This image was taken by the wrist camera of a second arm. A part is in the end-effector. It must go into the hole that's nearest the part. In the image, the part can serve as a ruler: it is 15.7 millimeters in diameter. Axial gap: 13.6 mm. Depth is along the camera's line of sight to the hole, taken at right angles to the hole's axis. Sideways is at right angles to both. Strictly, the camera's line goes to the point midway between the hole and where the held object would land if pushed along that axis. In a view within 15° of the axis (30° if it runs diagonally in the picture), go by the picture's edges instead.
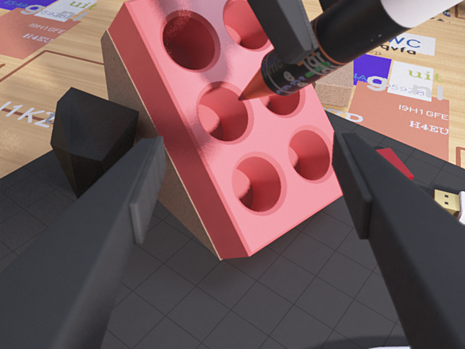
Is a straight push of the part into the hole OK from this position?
Yes. It's lined up and straight, so guide it straight in.

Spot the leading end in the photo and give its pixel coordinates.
(239, 99)

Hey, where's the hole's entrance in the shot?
(226, 112)

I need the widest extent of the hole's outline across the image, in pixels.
58 px

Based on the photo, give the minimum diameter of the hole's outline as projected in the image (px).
47 px

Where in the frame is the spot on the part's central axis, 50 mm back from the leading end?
(326, 43)

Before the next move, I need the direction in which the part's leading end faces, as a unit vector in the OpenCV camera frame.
[-0.49, 0.18, 0.85]

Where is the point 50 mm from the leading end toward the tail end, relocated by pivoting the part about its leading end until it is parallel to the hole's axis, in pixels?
(326, 42)
